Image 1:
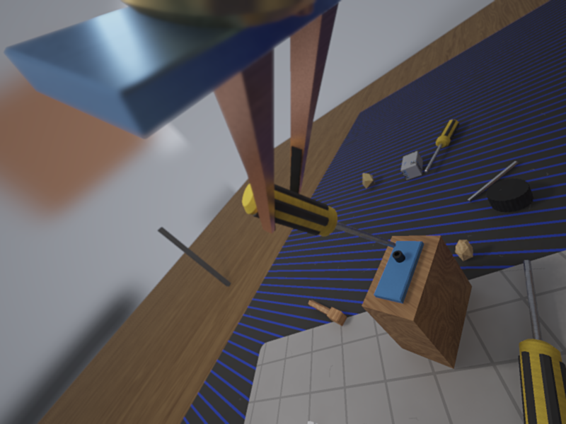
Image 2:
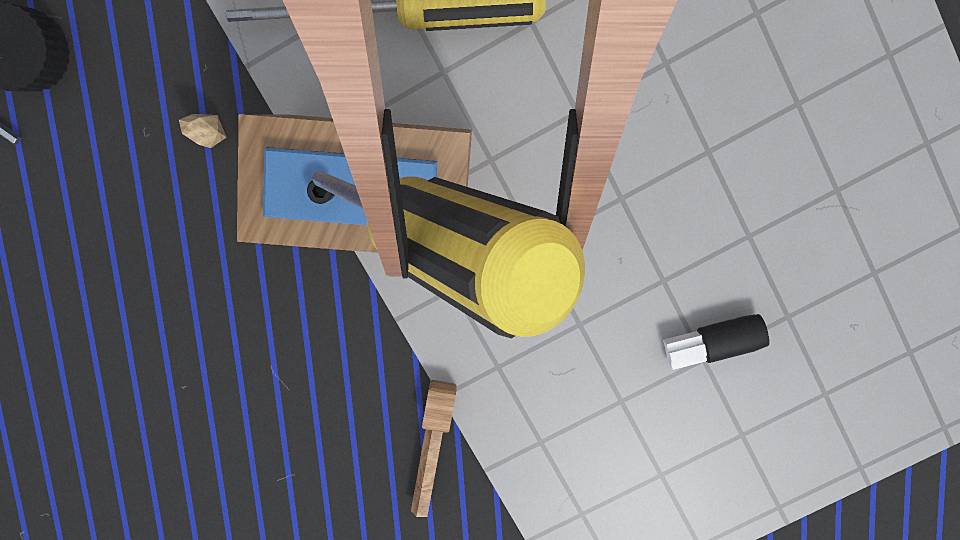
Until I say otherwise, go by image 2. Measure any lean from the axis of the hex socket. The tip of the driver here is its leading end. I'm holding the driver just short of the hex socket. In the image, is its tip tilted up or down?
Up
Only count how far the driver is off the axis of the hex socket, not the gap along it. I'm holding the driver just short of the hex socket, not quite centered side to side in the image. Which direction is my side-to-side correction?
Leftward.
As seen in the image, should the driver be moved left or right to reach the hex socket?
Left
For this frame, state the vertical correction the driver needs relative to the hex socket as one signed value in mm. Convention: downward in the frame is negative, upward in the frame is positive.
-5.2 mm
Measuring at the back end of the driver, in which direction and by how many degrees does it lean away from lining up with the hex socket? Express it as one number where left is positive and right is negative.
-27.3°
